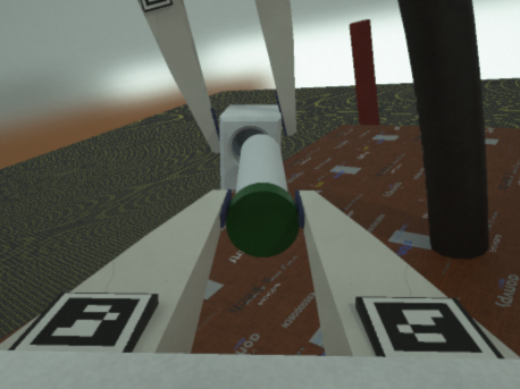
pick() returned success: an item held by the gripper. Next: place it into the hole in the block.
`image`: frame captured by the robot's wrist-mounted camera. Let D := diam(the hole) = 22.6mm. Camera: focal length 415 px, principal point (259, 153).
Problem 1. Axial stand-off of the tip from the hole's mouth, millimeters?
Can't tell exactly from nearly end-on: roughly 0 to 16 mm. A look from the side would help.

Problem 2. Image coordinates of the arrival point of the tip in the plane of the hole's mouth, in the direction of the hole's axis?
(261, 148)

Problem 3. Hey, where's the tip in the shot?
(260, 152)

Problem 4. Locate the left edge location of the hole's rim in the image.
(230, 148)

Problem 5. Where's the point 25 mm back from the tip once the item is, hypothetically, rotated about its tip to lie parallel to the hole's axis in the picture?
(259, 164)

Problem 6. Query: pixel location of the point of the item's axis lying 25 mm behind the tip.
(261, 168)

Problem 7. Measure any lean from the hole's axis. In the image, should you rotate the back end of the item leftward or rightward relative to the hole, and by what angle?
Leftward, 1.7°

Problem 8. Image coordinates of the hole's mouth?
(250, 148)

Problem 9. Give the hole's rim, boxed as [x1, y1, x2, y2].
[230, 129, 270, 167]

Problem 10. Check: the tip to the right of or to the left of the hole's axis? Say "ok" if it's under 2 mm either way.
Right

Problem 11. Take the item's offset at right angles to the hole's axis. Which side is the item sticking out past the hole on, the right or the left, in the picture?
right

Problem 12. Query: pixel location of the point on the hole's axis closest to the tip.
(249, 152)

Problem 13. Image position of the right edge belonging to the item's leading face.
(278, 152)

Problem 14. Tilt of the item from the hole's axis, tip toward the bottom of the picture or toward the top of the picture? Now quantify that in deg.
Up, 4.9°

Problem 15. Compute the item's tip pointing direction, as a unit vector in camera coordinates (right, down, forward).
[-0.01, -0.30, 0.95]
